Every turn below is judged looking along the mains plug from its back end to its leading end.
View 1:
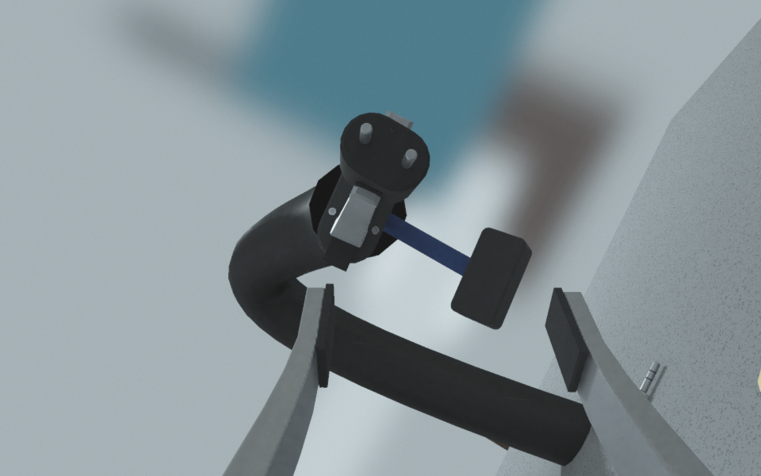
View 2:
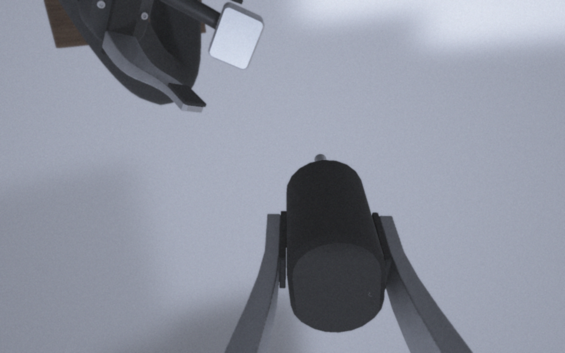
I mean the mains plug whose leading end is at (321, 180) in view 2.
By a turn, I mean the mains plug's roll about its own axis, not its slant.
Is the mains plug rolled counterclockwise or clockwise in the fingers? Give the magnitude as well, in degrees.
6° counterclockwise
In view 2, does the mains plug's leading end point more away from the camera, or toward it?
away
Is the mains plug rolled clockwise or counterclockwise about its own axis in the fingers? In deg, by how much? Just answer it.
6° counterclockwise
